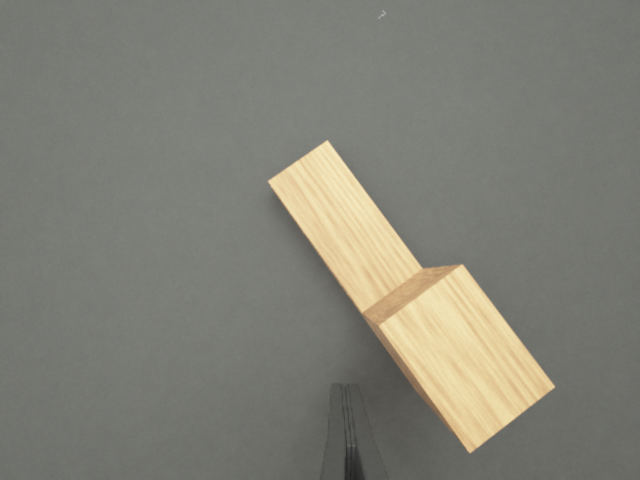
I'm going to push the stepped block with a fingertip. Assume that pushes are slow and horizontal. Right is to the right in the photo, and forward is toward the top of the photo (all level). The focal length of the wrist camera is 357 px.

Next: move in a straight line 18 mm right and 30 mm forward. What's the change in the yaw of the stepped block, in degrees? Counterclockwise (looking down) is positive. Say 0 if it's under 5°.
0
